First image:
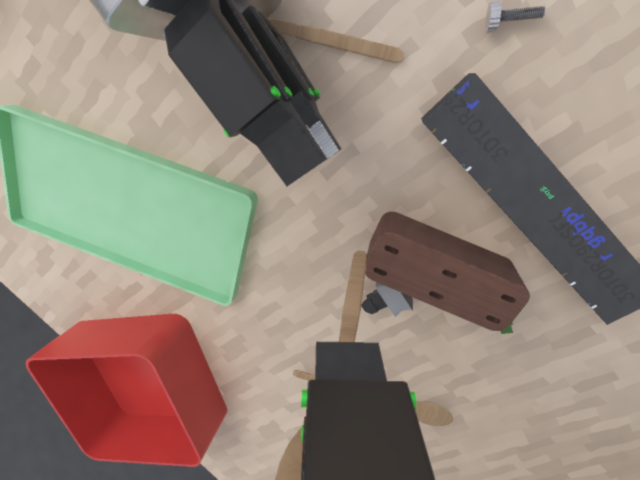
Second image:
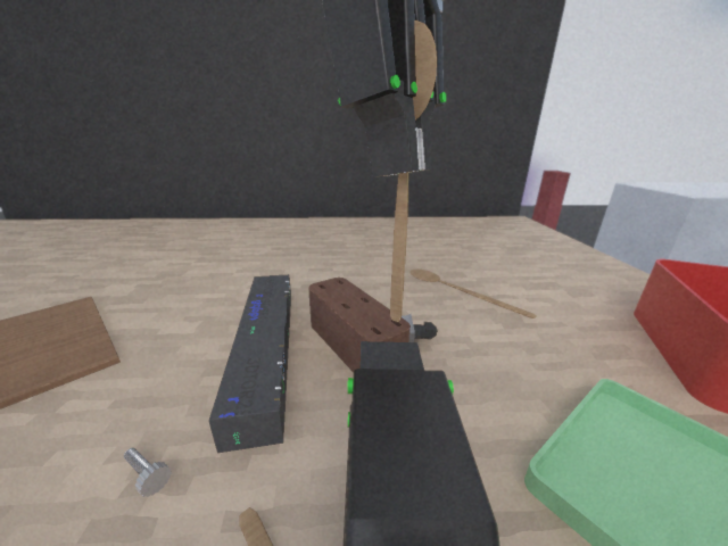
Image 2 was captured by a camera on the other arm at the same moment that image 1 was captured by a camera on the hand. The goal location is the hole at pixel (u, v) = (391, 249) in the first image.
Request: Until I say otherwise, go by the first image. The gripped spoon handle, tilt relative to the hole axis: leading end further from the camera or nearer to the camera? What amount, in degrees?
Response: Nearer, 3°
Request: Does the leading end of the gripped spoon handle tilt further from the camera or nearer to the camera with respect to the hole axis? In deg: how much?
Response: Nearer, 3°
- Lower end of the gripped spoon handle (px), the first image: (360, 251)
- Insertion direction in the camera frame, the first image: [0.22, -0.41, 0.89]
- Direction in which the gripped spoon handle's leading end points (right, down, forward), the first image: [0.18, -0.46, 0.87]
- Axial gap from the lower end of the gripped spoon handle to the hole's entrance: 18.4 mm
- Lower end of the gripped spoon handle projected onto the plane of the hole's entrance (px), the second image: (393, 344)
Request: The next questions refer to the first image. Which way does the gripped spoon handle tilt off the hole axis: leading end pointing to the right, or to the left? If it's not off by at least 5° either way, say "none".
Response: none
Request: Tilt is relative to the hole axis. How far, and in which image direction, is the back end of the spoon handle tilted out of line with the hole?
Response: 2° to the right
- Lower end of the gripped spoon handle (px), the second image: (395, 320)
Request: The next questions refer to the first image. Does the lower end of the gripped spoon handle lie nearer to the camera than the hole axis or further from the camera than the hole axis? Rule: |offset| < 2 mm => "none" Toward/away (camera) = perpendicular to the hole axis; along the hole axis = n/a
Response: Nearer
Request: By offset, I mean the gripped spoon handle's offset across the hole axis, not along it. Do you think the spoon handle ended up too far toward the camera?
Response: Yes
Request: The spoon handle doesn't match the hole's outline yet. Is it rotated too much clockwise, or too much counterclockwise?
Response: It's rotated too much counterclockwise.
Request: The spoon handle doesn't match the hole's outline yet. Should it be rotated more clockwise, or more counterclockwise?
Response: It should be rotated more clockwise.
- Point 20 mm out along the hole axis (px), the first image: (390, 264)
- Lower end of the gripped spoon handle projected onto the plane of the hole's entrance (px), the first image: (364, 239)
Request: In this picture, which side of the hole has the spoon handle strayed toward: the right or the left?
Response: It has strayed toward the left.
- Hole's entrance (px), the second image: (375, 330)
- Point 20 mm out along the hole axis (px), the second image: (376, 305)
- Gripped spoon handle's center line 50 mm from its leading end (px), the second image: (399, 242)
